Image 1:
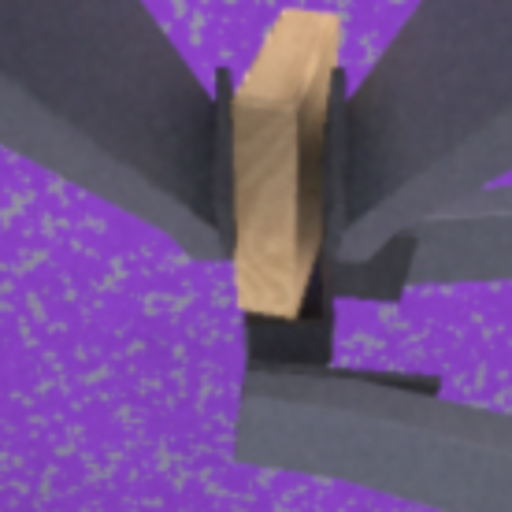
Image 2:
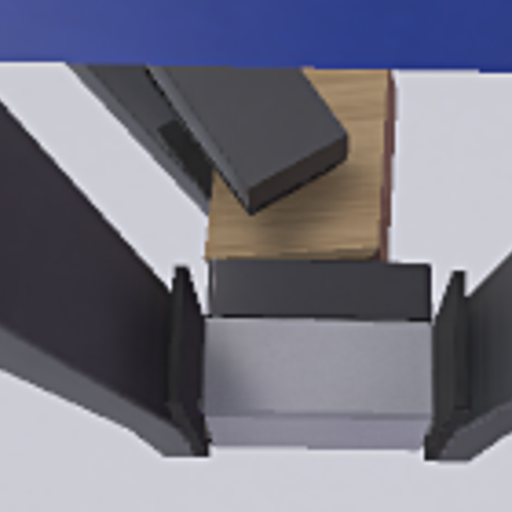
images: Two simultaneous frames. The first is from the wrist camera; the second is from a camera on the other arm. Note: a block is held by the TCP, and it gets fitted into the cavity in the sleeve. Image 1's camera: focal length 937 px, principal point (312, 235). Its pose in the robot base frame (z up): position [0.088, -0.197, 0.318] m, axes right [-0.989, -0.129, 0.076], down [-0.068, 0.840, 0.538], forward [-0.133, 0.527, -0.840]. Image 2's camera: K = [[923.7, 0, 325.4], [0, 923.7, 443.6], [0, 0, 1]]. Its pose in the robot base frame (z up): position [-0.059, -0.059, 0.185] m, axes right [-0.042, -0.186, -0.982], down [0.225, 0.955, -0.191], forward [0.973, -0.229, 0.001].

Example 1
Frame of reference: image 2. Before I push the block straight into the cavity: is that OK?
Not yet. Swing the block's tail end 3° left, pivoting on its leading end. Twist it 14° counterclockwise, as seen from its tail end. Shift the block 4 mm right. Then push it straight in.

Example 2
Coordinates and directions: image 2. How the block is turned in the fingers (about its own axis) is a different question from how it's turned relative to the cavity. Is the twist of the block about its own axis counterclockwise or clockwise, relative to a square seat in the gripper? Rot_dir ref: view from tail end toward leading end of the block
Clockwise
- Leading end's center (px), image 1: (287, 260)
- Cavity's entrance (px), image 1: (288, 253)
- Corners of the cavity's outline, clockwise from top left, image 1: (258, 197), (318, 197), (323, 318), (255, 318)
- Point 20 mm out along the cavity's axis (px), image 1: (290, 155)
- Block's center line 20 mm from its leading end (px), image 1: (288, 155)
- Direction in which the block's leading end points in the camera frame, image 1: [-0.02, 0.78, 0.63]
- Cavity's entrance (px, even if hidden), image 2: (320, 284)
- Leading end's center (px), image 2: (295, 273)
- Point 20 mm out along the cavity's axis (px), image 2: (322, 172)
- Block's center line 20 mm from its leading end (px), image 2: (305, 163)
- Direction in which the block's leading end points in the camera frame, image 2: [-0.07, 0.94, -0.34]
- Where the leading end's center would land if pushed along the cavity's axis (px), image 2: (295, 285)
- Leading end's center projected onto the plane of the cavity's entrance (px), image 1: (287, 269)
